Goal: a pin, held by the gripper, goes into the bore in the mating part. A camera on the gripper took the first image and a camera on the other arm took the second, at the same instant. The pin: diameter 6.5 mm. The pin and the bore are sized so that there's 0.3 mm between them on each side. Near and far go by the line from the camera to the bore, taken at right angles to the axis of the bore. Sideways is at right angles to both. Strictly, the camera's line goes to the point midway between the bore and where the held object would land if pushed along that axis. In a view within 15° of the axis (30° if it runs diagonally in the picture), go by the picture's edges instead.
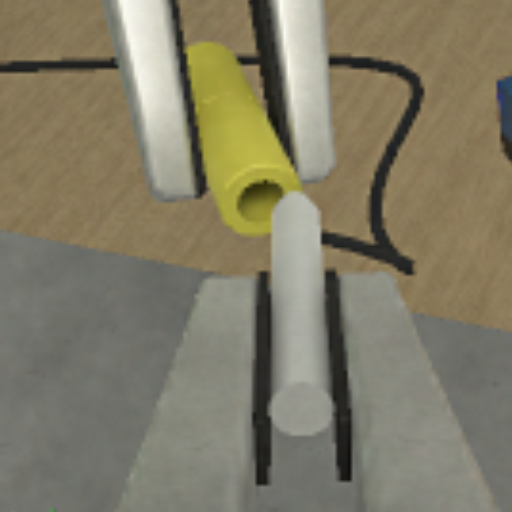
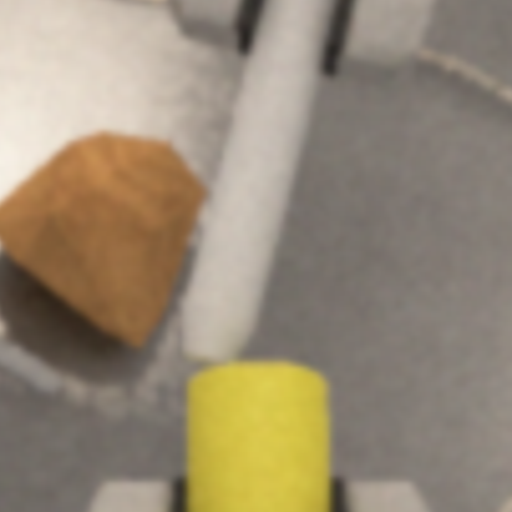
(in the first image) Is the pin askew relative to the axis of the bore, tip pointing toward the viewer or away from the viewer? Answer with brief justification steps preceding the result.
Tip at (295, 206)
50 mm back along its center line: (301, 408)
If it were straight, that would be at (420, 461)
The difference has a component of 80.1 px toward the viewer
At about 6.41 px/mm, that's 80.1 / 6.41 = 12.5 mm
Its rear end leans asin(12.5 / 50) = 14° that way, so its tip points away from the viewer
=> away

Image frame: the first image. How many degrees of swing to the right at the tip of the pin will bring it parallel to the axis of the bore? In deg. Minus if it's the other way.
-10

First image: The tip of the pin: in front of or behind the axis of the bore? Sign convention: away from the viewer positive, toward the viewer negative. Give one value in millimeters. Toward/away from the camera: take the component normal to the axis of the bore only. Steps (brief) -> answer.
The first image: tip at (295, 206), bore at (261, 201)
The second image: tip at (207, 360), bore at (257, 382)
Let g be the gap along the axis, d the offset away from the first image's camera, and s the offset to the right in the first image
s ≈ 4.0 mm
In the first image it looks 2.5 mm out along the axis: 0.59 g + 0.81 d - 0.02 s = 2.5
In the second image it looks 1.9 mm out along the axis: 0.96 g - 0.27 d + 0.1 s = 1.9
Solving: g = 2.0 mm, d = 1.7 mm
=> 1.7
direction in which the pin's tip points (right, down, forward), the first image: [-0.02, -0.45, 0.89]
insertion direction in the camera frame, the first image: [-0.27, -0.57, 0.77]
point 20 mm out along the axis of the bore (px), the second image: (256, 173)
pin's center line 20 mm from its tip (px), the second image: (263, 145)
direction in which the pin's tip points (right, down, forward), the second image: [-0.25, 0.97, -0.06]
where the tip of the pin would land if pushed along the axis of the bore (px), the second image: (207, 383)
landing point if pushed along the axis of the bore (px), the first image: (291, 198)

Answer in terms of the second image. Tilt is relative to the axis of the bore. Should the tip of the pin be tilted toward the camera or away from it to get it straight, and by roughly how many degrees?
Toward the camera, 10°

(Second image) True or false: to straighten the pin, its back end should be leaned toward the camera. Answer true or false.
false
